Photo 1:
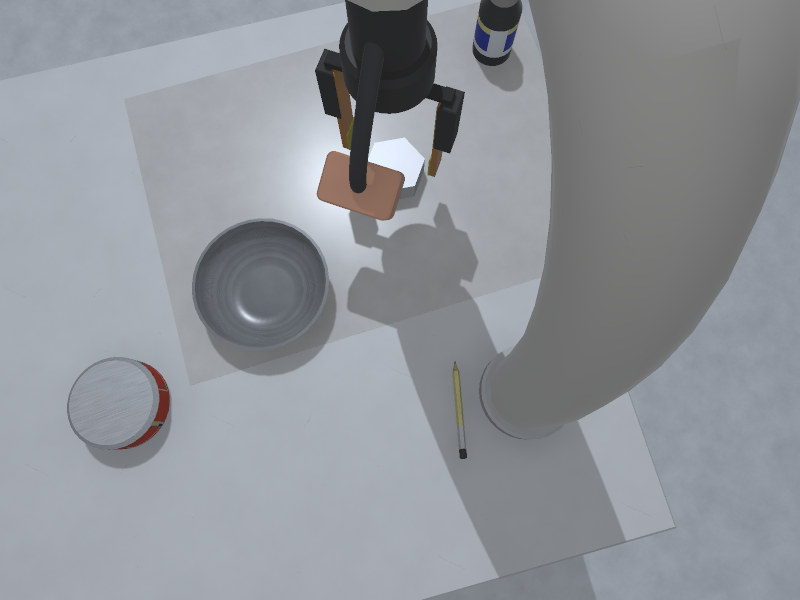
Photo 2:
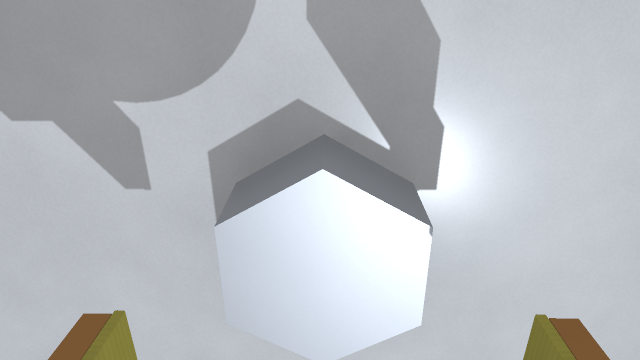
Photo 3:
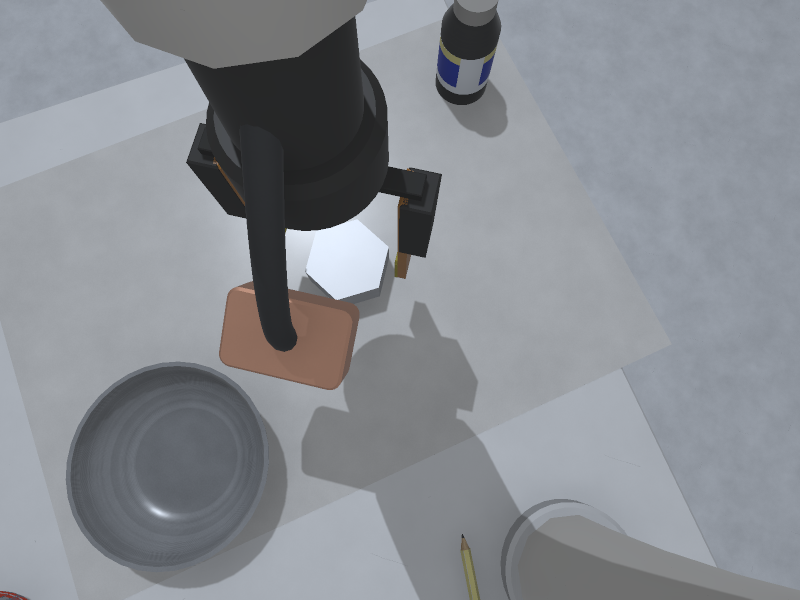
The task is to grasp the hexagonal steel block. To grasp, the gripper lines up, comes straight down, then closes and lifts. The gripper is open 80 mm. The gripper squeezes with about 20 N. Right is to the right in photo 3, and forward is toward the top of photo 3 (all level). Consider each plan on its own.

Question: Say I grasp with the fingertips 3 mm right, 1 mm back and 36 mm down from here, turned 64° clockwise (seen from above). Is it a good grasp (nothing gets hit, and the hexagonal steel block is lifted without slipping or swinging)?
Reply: Yes

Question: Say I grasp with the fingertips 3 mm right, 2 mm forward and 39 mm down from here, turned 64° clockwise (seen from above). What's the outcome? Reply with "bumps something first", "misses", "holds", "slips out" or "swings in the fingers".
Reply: holds
